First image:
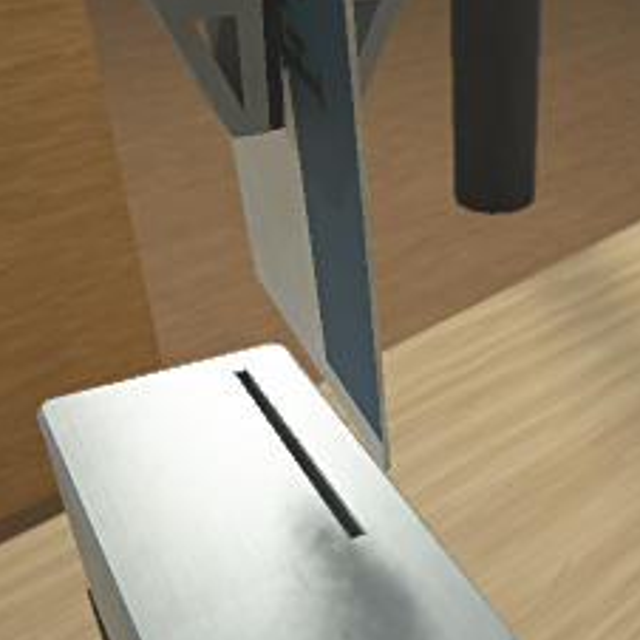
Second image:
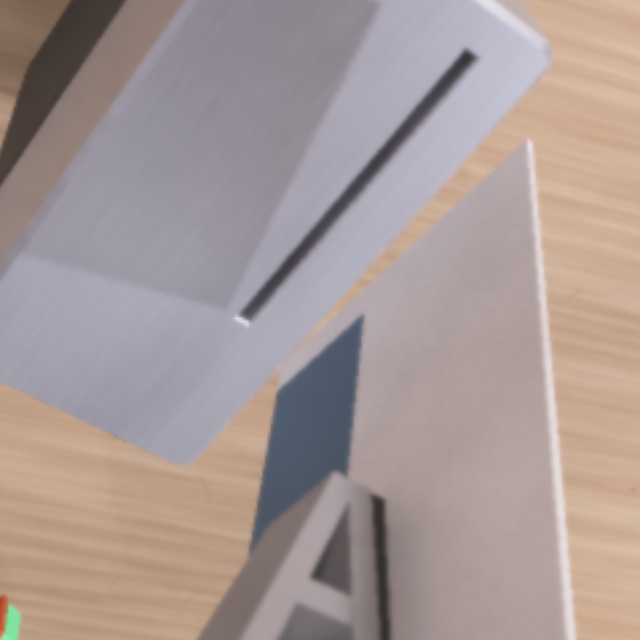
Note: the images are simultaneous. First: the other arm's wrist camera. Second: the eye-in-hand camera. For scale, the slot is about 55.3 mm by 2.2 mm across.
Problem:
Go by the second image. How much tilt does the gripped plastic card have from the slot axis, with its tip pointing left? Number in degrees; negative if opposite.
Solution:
-11
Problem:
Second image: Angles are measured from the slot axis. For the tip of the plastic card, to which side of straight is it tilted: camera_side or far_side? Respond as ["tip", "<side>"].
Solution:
["tip", "camera_side"]
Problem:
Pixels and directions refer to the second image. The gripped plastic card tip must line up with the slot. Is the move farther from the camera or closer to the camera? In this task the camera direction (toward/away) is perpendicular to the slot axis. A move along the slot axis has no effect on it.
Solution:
Closer
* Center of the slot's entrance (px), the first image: (293,444)
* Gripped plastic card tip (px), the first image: (318,365)
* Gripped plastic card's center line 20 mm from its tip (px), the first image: (304,265)
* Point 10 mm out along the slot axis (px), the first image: (286,394)
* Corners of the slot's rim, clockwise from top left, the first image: (235,372), (246,369), (363,532), (350,536)
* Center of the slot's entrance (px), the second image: (349,196)
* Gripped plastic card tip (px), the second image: (395,263)
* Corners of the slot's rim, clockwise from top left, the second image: (464,51), (476,60), (249,322), (238,316)
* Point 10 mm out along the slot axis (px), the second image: (356,232)
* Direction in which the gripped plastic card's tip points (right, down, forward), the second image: [0.10, -0.64, 0.76]
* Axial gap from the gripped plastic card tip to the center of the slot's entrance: 14 mm
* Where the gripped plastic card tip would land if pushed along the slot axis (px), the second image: (383,214)
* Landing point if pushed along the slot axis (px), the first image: (325,433)
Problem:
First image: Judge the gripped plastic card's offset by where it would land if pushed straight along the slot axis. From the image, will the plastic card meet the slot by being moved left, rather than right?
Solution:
Yes
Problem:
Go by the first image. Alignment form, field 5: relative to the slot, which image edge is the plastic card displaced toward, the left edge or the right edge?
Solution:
Right edge
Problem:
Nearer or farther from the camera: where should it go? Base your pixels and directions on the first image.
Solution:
nearer
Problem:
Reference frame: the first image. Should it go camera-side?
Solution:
Yes.
